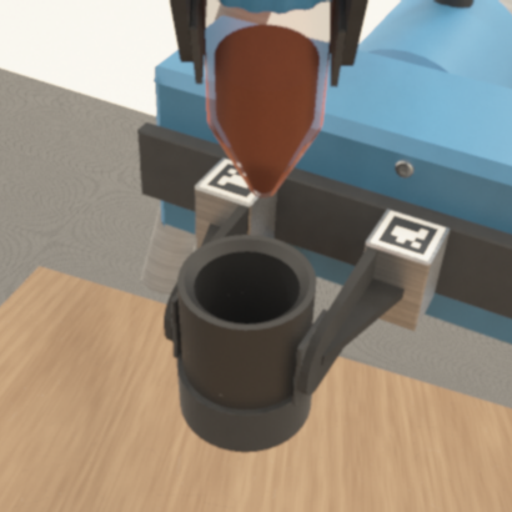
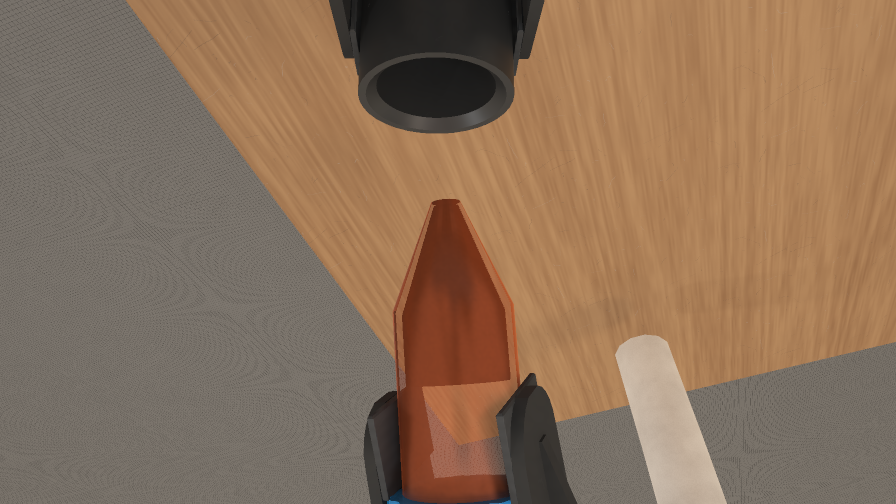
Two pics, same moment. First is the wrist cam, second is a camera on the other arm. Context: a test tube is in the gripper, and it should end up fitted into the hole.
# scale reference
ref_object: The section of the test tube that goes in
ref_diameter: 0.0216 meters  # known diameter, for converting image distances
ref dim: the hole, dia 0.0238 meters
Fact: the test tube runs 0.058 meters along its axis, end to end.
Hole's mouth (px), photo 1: [247, 279]
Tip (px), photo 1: [263, 188]
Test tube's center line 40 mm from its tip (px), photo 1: [268, 18]
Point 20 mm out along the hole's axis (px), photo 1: [247, 208]
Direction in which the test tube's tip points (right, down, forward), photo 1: [-0.02, 0.59, 0.81]
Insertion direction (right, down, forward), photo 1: [-0.02, 0.71, 0.70]
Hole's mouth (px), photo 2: [436, 97]
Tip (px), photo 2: [445, 202]
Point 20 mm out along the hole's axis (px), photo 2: [435, 191]
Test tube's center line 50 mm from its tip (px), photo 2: [465, 487]
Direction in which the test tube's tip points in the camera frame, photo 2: [-0.07, -0.98, 0.16]
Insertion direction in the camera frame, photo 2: [0.00, -0.95, 0.31]
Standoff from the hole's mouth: 23.6 mm
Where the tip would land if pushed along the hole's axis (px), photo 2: [445, 88]
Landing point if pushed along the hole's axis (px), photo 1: [260, 273]
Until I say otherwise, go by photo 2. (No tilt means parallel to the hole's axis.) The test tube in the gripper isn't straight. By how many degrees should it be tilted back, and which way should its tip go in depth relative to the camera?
8°, tip away from the camera
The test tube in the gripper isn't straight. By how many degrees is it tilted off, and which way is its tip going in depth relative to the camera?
8°, tip toward the camera
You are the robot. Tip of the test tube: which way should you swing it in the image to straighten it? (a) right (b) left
a
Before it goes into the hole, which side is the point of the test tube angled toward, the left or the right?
It's angled toward the left.
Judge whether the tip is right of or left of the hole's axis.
Right
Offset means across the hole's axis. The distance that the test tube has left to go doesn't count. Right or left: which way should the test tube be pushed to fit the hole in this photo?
It should be pushed to the left.
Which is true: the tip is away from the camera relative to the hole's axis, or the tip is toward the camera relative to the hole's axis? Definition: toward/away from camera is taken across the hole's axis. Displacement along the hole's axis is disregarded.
Toward
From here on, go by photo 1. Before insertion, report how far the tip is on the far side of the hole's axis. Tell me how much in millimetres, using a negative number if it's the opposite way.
2.1
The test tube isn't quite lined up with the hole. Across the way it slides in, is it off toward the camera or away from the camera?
away
